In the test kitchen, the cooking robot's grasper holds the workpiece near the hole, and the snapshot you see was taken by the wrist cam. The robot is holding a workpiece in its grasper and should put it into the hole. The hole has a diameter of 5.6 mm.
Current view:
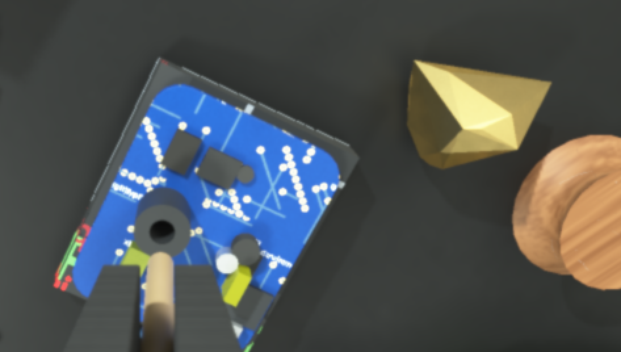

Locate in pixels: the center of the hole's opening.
[162, 232]
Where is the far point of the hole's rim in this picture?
[161, 244]
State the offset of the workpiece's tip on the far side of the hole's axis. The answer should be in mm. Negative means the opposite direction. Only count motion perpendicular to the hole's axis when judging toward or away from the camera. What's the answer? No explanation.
0
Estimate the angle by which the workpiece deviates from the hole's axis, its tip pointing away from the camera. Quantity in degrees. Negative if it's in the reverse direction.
4
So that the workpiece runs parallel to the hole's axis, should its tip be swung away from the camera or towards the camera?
towards
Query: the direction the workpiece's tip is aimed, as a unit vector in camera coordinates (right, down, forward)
[0.00, -0.21, 0.98]
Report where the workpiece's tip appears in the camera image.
[160, 264]
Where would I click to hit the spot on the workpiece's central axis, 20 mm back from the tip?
[158, 305]
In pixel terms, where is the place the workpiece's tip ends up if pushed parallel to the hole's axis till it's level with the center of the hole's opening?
[162, 232]
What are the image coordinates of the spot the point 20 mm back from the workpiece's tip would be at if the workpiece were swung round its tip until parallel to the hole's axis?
[157, 312]
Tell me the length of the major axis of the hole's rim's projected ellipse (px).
26
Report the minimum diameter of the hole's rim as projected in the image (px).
24
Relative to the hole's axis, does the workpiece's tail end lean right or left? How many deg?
0°
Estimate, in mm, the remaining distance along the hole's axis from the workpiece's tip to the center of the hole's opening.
17 mm
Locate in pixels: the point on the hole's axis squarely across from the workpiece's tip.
[160, 264]
